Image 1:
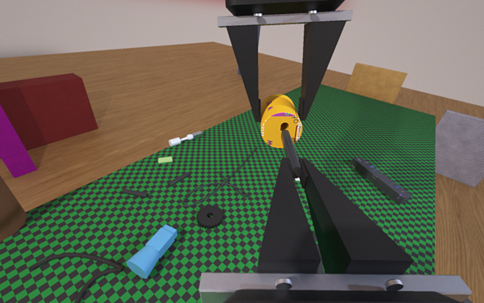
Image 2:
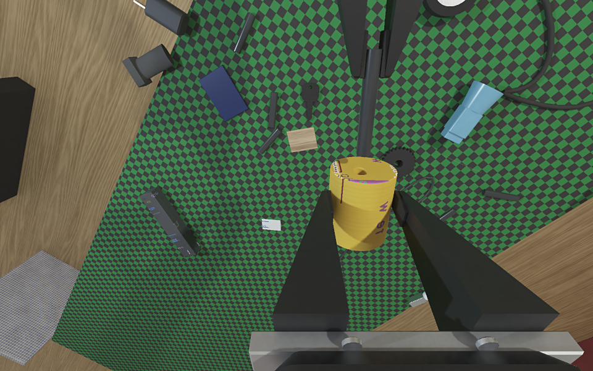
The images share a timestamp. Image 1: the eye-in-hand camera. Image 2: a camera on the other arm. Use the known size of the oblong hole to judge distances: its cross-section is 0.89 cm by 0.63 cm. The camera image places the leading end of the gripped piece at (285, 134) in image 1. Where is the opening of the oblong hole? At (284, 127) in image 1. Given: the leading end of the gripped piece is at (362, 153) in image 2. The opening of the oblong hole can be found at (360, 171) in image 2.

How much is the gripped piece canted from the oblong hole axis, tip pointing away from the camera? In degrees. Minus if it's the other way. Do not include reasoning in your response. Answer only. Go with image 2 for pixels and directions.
1
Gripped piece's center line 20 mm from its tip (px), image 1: (289, 150)
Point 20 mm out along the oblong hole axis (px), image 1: (288, 141)
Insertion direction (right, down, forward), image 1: [0.02, -0.57, 0.82]
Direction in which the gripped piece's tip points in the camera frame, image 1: [0.00, -0.55, 0.83]
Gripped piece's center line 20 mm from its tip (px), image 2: (367, 109)
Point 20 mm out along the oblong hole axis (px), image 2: (365, 129)
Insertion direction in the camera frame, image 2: [0.00, 0.89, 0.45]
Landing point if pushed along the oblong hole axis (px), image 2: (361, 169)
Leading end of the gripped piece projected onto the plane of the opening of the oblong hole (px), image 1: (283, 129)
